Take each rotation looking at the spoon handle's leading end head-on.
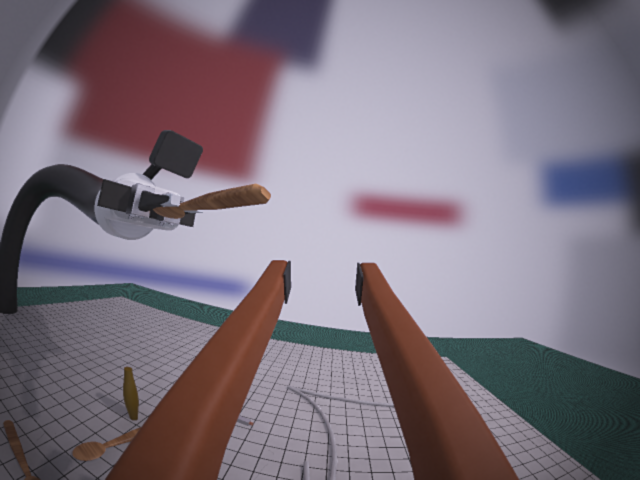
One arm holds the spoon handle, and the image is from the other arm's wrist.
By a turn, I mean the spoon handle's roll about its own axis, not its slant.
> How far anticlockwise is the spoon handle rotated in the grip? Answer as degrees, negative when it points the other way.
-18
